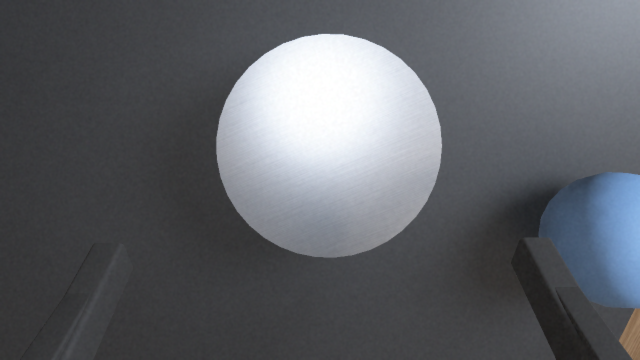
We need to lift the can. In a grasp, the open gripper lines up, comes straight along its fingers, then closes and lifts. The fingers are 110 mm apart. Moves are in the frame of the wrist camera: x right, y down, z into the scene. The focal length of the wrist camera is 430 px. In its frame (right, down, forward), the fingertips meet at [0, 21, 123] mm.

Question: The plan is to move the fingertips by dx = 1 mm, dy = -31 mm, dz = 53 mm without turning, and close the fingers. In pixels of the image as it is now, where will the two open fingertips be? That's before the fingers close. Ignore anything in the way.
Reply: [188, 158] and [457, 154]

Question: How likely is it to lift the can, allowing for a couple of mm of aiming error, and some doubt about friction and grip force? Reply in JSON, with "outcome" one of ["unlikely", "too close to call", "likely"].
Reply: {"outcome": "likely"}

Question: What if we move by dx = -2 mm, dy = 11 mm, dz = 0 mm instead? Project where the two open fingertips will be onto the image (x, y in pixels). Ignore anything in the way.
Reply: [123, 295] and [508, 290]

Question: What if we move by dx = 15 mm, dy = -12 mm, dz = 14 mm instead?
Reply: [194, 211] and [540, 207]

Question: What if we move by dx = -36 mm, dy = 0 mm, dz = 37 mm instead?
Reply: [76, 238] and [373, 234]

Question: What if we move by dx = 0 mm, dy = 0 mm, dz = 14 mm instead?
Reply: [149, 247] and [493, 243]
